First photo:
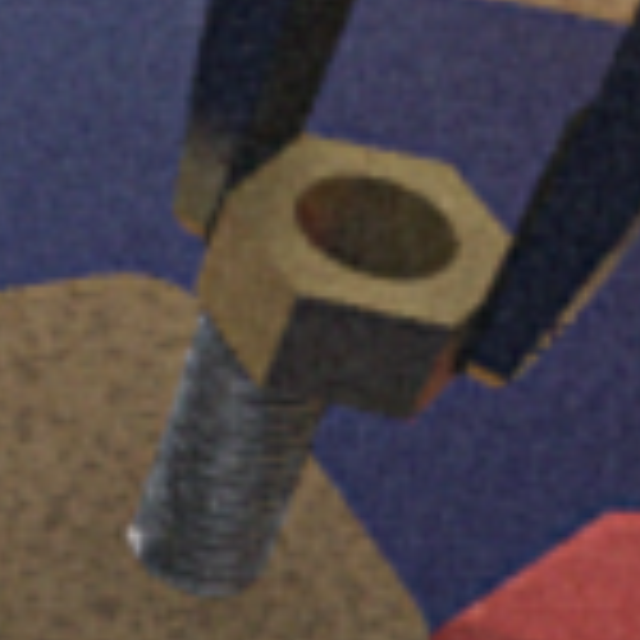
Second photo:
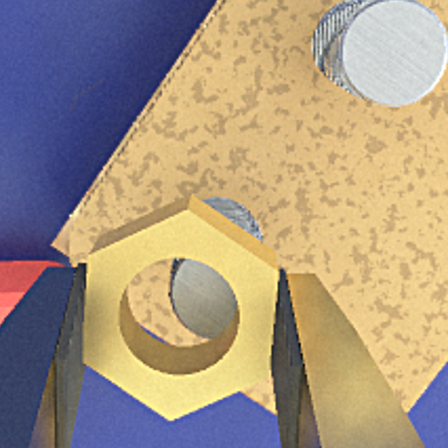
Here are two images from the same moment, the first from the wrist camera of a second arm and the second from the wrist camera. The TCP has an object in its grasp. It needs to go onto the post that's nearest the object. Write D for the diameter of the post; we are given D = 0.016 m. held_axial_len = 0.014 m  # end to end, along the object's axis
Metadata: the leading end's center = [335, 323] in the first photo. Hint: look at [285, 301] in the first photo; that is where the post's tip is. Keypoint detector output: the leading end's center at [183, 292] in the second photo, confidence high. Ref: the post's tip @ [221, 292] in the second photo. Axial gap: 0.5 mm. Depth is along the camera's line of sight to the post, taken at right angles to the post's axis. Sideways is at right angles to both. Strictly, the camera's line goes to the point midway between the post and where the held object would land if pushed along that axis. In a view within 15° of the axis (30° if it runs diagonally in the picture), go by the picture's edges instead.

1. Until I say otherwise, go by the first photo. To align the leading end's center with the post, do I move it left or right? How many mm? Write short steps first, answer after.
Leading end at [335, 323], post at [285, 301]
Gap along the axis ≈ 0.5 mm
Pushed straight on, it lands at [334, 326]
Its miss has a component of 54.4 px right
Scale that way ≈ 9.99 px/mm
Offset = 54.4 / 9.99 = 5.4 mm
=> Left, 5.4 mm
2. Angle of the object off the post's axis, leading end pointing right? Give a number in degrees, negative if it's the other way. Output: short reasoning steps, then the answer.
Leading end at [335, 323]
10 mm back along its center line: [365, 252]
If it were straight, that would be at [362, 251]
The difference has a component of 2.6 px right
At about 10.38 px/mm, that's 2.6 / 10.38 = 0.3 mm
Its rear end leans asin(0.3 / 10) = 2° that way, so its leading end points left
=> -2
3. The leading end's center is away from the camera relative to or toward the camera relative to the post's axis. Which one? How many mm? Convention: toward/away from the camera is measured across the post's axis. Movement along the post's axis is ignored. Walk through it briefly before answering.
The first photo: leading end at [335, 323], post at [285, 301]
The second photo: leading end at [183, 292], post at [221, 292]
Let g be the gap along the axis, d the offset away from the first photo's camera, and s the offset to the right in the first photo
s ≈ 5.4 mm
In the first photo it looks -0.6 mm out along the axis: 0.78 g + 0.63 d - 0.01 s = -0.6
In the second photo it looks -0.4 mm out along the axis: 0.25 g + 0.95 d + 0.17 s = -0.4
Solving: g = 0.5 mm, d = -1.5 mm
=> Toward, 1.5 mm
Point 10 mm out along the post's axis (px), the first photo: [311, 229]
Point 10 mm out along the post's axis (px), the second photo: [222, 310]
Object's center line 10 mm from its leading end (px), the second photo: [180, 310]
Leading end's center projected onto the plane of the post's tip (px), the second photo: [183, 291]
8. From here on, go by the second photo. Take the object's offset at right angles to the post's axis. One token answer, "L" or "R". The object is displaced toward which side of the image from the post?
L
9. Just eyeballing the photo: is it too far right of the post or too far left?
It's too far left.
